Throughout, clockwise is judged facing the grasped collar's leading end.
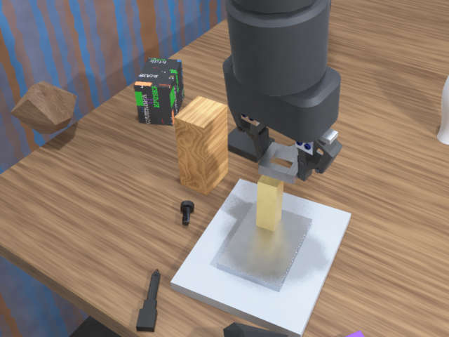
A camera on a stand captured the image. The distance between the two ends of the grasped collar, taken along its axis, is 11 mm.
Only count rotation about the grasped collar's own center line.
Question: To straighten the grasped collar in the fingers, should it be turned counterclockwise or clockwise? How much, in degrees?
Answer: 15 deg counterclockwise
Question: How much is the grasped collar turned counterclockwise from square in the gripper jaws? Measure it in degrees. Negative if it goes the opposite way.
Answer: -15
